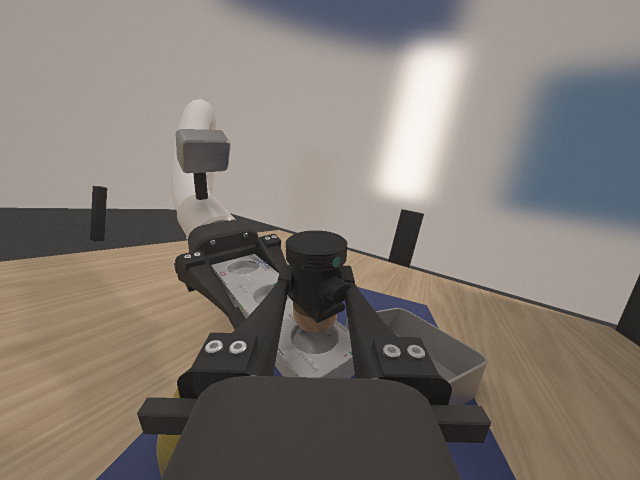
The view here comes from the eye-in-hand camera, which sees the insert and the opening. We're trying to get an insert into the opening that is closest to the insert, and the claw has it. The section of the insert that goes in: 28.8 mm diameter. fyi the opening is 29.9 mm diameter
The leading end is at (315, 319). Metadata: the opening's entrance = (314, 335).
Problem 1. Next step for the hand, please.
Shift the insert 0.6 cm to the near side. Then guide it straight in.
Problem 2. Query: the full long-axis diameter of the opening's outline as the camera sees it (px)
46 px
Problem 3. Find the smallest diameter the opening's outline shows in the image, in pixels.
33 px
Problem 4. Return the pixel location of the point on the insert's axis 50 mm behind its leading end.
(316, 249)
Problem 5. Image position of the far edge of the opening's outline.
(315, 319)
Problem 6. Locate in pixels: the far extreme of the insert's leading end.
(315, 307)
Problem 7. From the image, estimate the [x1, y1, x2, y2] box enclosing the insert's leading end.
[296, 307, 334, 332]
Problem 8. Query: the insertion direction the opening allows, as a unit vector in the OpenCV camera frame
[-0.02, 0.93, 0.35]
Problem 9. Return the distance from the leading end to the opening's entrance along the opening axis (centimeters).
0.8 cm
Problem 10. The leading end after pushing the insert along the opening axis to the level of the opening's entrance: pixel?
(314, 328)
